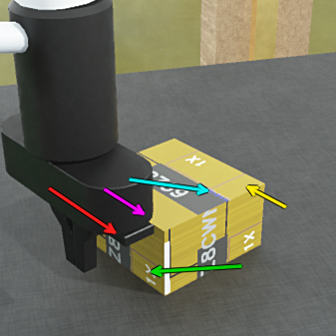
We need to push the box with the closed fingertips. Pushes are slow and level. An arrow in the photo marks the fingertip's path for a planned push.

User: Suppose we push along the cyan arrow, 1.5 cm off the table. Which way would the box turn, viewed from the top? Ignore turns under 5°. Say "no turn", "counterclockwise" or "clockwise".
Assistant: clockwise
